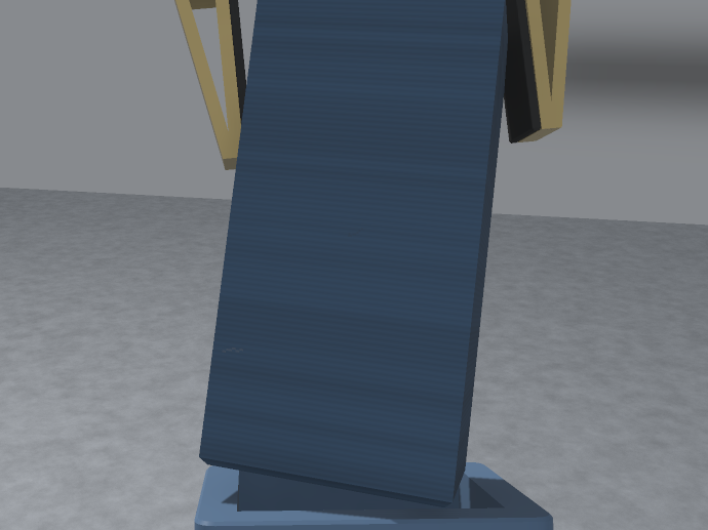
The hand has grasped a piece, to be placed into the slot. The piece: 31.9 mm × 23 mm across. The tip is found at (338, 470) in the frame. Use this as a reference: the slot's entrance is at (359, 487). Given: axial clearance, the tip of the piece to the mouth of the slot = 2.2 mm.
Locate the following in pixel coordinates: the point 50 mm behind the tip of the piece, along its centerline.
(380, 107)
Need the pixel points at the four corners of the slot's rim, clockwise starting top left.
(239, 470), (458, 468), (505, 508), (236, 511)
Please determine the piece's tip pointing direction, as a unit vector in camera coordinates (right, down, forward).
[-0.12, 0.99, -0.08]
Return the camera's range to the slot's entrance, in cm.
12.3 cm
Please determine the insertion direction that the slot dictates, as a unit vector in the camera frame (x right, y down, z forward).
[0.00, 1.00, -0.08]
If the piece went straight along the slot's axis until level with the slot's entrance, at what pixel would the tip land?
(339, 487)
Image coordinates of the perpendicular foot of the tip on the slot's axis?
(359, 470)
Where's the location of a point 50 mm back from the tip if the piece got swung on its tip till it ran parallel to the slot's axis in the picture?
(337, 104)
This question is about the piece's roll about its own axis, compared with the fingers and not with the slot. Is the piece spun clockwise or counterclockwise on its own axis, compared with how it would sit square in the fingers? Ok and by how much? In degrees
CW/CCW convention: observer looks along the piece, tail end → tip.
Clockwise, 18°
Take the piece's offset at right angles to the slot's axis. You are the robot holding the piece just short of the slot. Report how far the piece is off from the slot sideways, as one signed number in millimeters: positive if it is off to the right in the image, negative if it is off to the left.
-2.8 mm
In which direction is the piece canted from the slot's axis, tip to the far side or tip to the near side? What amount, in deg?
Near side, 1°
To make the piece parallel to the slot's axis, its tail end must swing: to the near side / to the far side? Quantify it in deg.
Near side, 1°
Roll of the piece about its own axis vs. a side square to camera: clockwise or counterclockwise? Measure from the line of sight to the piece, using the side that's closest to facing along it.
Clockwise
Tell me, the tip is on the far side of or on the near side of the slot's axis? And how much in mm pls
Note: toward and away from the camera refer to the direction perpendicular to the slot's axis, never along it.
Near side, 0.4 mm
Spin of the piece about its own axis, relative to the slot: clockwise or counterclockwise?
Clockwise
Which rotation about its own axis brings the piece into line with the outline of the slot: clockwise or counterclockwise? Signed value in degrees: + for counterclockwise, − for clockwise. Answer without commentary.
18
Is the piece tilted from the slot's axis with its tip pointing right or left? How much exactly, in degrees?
Left, 7°
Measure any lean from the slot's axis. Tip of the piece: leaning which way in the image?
Left
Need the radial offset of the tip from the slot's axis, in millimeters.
2.8 mm
